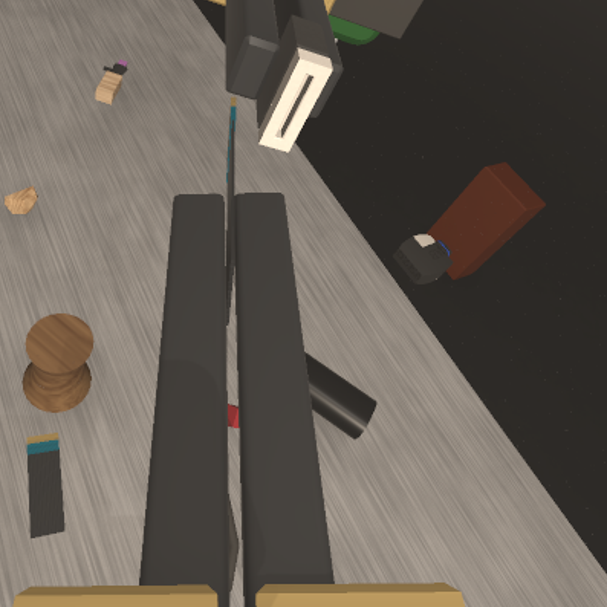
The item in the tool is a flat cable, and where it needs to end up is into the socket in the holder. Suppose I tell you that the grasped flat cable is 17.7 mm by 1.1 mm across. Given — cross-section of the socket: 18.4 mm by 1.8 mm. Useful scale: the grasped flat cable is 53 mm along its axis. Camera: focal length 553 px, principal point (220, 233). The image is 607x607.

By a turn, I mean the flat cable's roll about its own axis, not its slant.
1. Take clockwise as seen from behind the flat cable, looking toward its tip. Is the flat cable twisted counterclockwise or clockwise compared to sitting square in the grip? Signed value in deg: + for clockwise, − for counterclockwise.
+4
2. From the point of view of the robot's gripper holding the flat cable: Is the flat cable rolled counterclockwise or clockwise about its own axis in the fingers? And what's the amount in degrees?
4° clockwise
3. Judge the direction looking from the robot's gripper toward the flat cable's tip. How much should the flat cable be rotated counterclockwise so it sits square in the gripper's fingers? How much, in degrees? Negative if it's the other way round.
+4
